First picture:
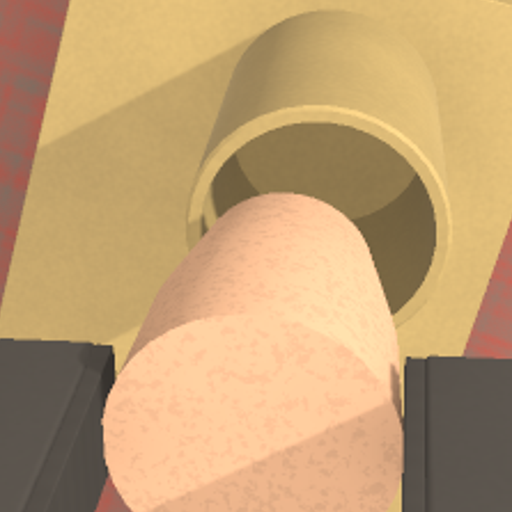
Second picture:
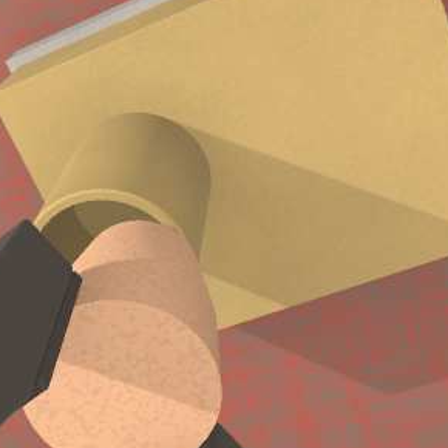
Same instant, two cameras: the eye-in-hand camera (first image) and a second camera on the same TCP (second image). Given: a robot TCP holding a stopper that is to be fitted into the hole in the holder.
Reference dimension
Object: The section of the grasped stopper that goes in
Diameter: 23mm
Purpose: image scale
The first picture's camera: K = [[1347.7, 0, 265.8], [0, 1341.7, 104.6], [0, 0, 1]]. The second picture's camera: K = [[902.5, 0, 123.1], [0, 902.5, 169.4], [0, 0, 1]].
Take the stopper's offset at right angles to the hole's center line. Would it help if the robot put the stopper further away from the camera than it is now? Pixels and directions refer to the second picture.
Yes
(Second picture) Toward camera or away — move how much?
1.7 mm away from the camera.
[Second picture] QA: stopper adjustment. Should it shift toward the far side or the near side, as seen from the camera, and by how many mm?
Far side, 1.7 mm
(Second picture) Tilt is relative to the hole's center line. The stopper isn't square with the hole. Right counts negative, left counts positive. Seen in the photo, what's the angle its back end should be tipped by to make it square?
2°
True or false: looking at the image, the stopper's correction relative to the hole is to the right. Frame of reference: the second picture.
False
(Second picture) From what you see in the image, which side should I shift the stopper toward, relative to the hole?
The left
